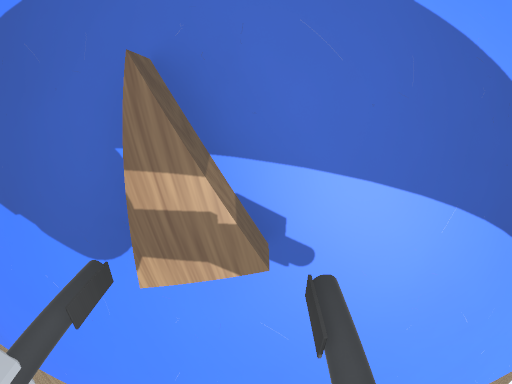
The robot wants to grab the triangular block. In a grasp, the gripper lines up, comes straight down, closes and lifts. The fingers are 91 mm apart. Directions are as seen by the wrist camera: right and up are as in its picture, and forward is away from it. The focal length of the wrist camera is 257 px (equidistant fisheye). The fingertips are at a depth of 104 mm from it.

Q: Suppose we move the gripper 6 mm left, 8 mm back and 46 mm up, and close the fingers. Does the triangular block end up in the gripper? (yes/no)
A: yes

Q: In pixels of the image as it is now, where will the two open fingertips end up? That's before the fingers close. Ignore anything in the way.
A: (86, 174) and (297, 175)

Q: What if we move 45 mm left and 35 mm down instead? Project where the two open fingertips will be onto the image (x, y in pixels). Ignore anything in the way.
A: (59, 318) and (206, 350)
